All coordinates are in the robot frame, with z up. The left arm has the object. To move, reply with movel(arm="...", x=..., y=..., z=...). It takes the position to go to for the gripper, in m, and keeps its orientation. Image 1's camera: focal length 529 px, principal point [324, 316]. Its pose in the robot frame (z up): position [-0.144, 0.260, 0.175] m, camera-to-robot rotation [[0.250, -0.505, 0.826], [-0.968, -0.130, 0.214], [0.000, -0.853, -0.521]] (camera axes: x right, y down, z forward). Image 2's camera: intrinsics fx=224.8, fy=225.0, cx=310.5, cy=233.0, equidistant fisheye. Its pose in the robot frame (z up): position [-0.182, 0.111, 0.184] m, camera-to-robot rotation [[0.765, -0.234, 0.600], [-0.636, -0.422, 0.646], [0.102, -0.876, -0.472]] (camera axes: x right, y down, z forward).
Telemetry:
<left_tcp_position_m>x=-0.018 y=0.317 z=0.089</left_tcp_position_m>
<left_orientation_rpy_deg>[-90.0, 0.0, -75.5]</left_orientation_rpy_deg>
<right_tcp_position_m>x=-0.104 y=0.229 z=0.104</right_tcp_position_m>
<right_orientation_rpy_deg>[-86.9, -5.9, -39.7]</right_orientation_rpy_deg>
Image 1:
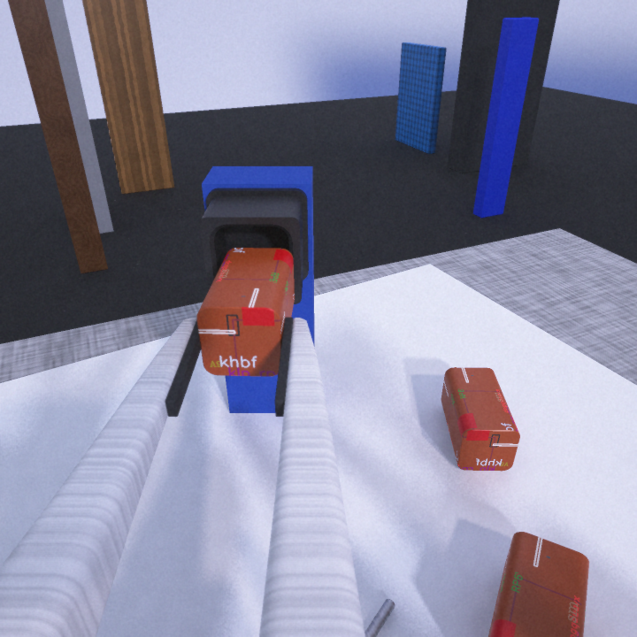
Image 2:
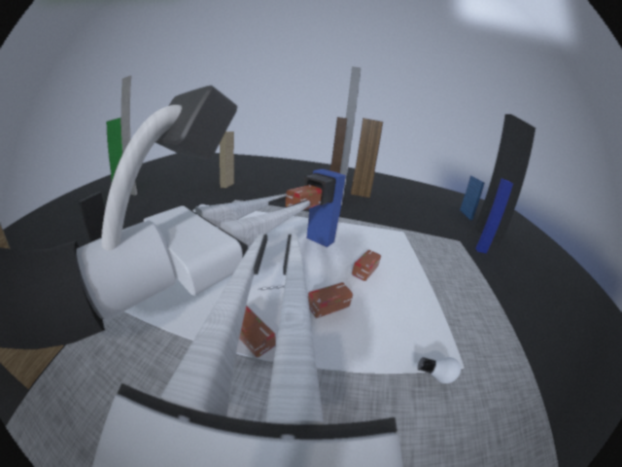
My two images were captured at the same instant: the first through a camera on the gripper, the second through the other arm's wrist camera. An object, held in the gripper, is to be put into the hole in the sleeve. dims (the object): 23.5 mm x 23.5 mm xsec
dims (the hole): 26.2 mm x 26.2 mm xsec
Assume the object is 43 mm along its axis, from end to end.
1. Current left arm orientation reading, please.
[-90.0, 0.0, -75.5]
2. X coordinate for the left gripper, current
-0.018
